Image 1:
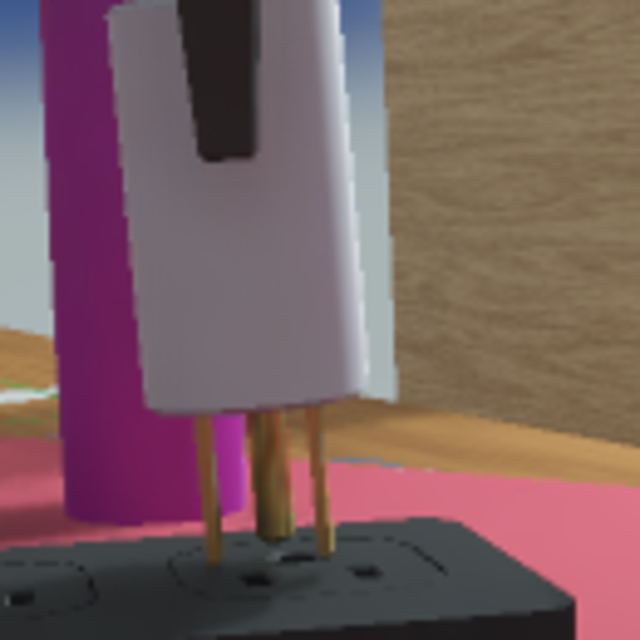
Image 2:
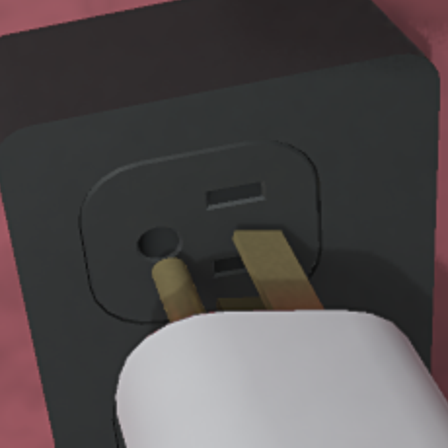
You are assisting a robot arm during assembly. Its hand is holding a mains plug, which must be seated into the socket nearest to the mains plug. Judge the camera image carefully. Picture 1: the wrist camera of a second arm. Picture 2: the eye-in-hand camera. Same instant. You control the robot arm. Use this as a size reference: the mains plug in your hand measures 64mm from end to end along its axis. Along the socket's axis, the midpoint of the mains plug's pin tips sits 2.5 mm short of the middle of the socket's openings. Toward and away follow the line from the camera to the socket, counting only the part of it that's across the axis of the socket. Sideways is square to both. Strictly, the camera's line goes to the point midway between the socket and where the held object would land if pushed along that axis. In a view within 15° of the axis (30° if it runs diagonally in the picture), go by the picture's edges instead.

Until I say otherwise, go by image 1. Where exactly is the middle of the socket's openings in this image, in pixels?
(302, 566)

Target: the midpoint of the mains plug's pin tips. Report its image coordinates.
(273, 548)

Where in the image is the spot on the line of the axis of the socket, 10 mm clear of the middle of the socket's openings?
(298, 483)

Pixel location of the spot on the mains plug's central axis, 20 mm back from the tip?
(258, 380)

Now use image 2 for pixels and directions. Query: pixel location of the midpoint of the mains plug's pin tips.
(210, 267)

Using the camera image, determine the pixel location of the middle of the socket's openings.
(201, 237)

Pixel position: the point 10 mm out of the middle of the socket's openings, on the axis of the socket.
(225, 289)

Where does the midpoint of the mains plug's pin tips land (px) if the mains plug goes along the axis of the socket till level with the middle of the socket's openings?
(204, 254)

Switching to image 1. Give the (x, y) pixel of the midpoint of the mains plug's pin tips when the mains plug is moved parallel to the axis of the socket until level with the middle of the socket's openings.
(274, 569)

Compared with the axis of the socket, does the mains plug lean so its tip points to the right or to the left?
Right

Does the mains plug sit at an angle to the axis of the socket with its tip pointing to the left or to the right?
Right

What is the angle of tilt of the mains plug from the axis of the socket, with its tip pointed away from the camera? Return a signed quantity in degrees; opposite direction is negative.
1

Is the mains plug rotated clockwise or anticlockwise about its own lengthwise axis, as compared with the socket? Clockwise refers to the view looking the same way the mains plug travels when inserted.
Clockwise

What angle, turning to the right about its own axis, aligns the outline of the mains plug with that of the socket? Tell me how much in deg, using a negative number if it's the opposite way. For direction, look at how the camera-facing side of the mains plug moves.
14

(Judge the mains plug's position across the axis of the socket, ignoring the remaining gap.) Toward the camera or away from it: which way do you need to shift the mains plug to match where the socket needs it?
Away

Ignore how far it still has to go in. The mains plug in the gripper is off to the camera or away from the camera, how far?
To the camera, 0.7 mm.

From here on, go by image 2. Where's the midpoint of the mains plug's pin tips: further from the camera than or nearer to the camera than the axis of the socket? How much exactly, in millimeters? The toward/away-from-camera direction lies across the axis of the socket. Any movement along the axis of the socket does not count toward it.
Further, 3.3 mm
